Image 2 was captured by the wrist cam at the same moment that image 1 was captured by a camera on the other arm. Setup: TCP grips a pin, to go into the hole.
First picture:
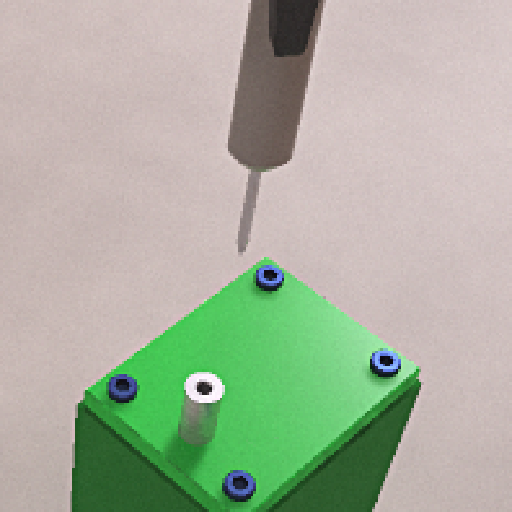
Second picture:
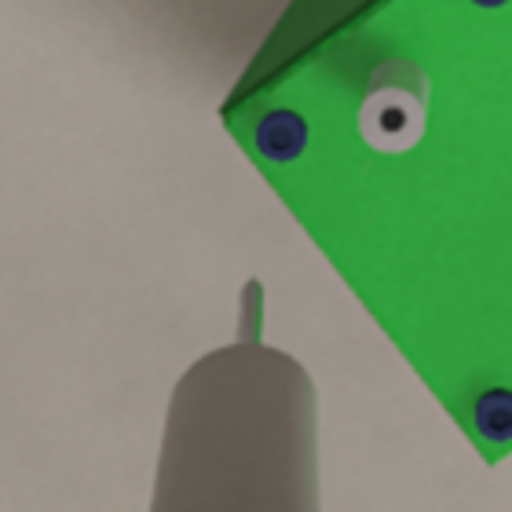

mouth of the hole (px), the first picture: (204, 387)
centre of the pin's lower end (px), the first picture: (240, 256)
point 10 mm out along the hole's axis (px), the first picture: (210, 354)
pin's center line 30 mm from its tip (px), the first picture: (270, 92)
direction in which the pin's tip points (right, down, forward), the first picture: [-0.05, 0.70, 0.72]
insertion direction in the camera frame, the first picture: [-0.02, 0.59, 0.80]
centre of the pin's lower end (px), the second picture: (253, 277)
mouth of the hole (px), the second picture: (392, 120)
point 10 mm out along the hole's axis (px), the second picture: (385, 148)
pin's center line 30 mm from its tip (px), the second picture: (237, 502)
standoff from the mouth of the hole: 45.0 mm
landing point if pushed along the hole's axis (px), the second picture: (319, 115)
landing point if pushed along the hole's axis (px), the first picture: (208, 422)
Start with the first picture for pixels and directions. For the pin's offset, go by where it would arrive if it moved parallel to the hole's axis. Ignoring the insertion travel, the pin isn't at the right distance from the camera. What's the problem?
It's too close to the camera.
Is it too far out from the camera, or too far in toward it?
Too far in toward the camera, 8.1 mm.
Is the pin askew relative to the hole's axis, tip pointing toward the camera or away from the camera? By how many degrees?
toward, 8°
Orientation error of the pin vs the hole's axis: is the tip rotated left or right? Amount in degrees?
0°
